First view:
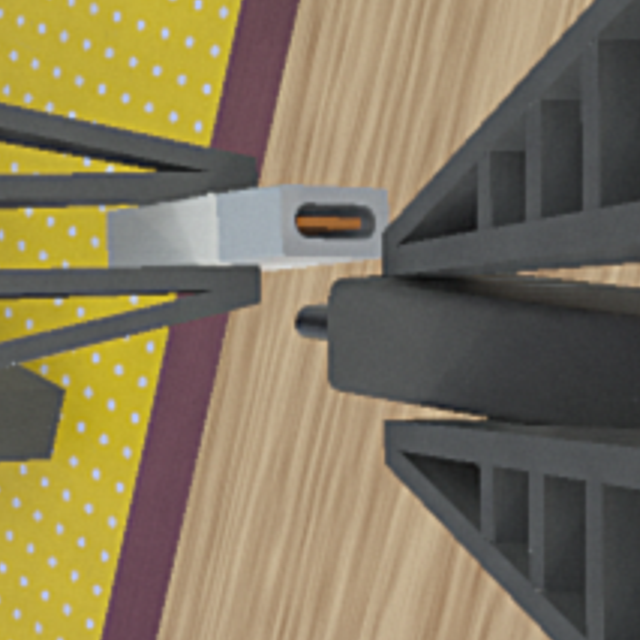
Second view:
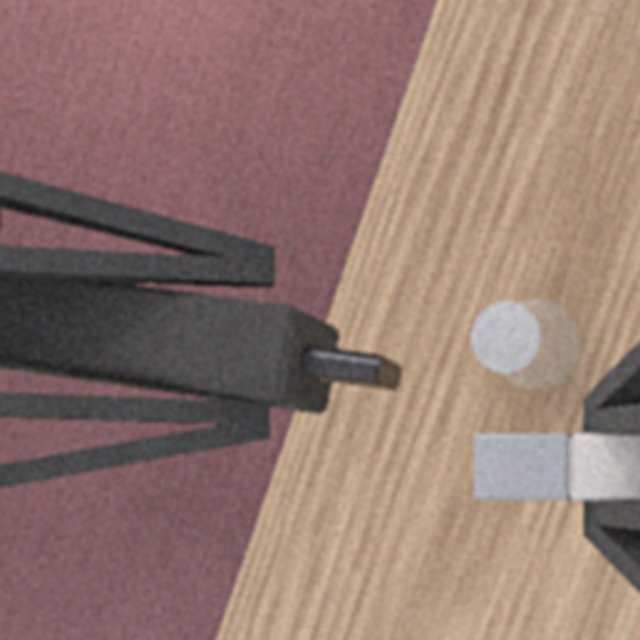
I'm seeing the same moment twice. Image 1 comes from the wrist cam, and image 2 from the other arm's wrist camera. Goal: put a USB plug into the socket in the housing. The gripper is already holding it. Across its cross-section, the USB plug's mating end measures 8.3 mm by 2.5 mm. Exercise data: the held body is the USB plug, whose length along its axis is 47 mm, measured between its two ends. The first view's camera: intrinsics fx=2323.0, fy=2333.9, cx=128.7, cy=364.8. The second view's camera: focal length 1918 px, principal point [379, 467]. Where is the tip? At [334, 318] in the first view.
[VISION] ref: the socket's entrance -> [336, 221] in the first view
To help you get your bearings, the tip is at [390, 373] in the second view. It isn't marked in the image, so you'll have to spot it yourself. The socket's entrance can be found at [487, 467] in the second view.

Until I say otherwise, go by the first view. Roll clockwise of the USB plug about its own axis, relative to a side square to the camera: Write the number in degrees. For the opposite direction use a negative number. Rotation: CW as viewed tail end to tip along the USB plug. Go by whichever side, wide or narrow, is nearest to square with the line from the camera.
-10
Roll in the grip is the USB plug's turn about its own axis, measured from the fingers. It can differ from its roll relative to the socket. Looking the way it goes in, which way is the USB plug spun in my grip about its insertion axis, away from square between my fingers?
Counterclockwise
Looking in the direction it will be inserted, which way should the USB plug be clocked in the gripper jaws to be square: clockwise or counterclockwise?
Clockwise
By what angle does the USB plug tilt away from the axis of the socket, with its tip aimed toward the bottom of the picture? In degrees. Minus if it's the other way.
-8
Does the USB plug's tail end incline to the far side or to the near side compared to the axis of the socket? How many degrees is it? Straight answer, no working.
1 degree to the near side
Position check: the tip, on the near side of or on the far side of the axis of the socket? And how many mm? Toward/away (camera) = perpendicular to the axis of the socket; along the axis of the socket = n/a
7.4 mm to the near side
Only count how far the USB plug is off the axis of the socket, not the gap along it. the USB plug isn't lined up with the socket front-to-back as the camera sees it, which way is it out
forward, toward the camera
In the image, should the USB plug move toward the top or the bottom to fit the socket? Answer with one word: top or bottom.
top
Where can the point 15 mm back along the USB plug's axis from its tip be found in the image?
[474, 338]
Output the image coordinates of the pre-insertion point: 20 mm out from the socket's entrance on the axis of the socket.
[518, 198]
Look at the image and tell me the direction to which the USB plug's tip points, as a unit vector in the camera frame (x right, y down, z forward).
[-0.58, -0.11, 0.80]
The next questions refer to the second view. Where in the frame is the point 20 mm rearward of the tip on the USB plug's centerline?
[173, 343]
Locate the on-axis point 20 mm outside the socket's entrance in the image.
[272, 467]
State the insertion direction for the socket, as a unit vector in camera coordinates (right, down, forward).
[0.96, 0.00, -0.27]
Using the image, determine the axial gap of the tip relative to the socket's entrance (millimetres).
7.0
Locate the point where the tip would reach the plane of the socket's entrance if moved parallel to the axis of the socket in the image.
[470, 372]
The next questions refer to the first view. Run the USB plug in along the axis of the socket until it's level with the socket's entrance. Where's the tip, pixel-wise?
[274, 323]
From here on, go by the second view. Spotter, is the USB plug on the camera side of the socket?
Yes
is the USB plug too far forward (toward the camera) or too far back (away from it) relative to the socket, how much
too far forward, 6.5 mm
